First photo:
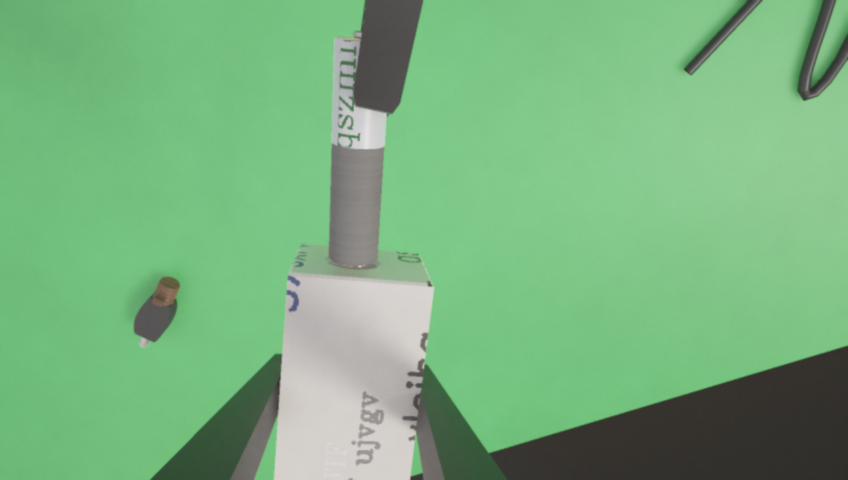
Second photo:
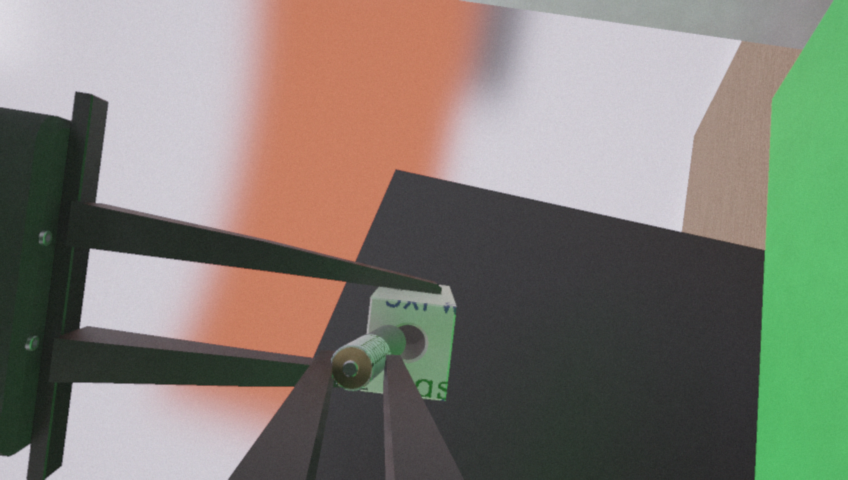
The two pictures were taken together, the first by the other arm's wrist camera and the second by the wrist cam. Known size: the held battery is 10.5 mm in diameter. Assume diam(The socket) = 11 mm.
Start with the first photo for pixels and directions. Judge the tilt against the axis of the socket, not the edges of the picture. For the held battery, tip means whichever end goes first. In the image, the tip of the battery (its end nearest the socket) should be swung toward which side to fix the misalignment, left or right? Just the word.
left
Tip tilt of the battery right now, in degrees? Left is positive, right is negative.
-3°
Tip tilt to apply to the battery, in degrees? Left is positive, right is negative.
+3°
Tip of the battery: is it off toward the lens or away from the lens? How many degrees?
Away from the lens, 8°
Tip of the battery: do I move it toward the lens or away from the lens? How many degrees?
Toward the lens, 8°
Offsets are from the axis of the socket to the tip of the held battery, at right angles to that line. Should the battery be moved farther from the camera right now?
Yes
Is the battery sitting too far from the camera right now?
No
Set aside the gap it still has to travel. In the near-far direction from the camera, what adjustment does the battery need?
Move it farther from the camera.
